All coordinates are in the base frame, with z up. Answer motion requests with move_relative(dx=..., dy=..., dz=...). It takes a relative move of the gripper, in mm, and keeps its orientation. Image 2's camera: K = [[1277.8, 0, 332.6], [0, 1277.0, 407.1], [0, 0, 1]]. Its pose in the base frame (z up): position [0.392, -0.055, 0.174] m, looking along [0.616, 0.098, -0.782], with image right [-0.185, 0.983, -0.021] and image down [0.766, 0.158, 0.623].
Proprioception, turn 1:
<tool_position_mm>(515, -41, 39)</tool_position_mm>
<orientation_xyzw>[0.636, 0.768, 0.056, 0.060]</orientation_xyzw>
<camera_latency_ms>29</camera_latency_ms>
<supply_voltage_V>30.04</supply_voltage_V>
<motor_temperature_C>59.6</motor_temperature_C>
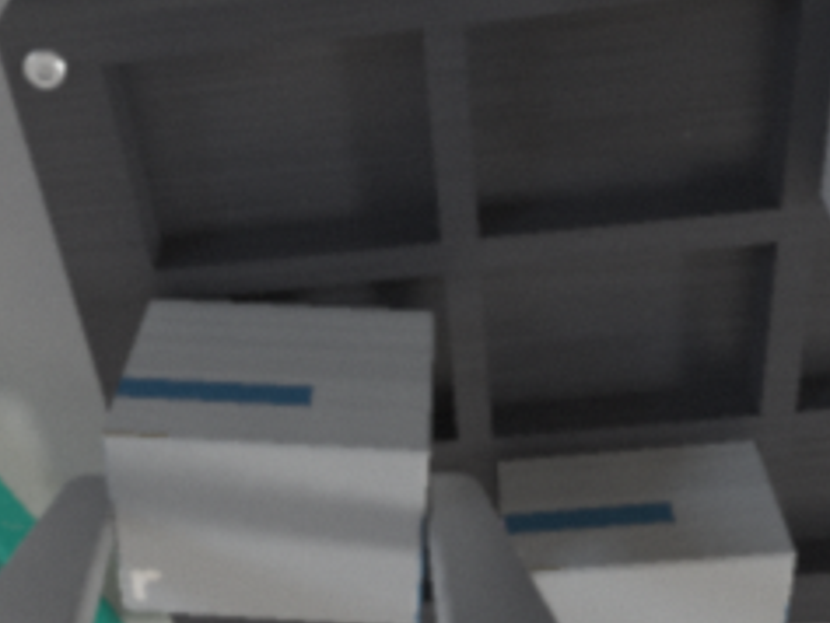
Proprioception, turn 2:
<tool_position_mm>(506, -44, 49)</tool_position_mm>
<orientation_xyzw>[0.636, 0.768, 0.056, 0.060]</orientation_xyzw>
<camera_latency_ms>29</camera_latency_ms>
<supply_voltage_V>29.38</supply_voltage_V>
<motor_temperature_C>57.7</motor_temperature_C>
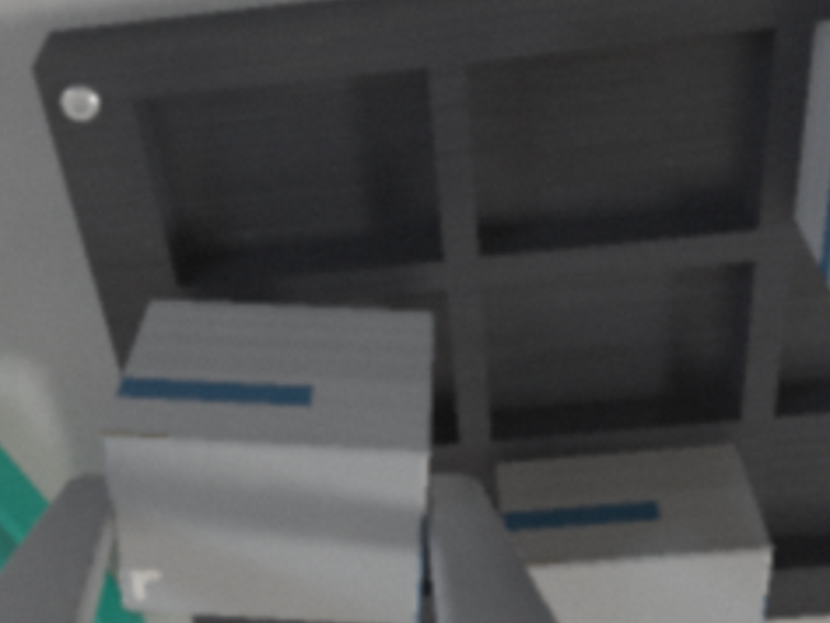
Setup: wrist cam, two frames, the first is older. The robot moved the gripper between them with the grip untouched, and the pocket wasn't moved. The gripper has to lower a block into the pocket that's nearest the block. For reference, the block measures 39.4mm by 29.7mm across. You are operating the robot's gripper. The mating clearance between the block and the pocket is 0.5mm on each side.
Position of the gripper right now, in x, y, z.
(506, -44, 49)
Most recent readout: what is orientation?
[0.636, 0.768, 0.056, 0.060]
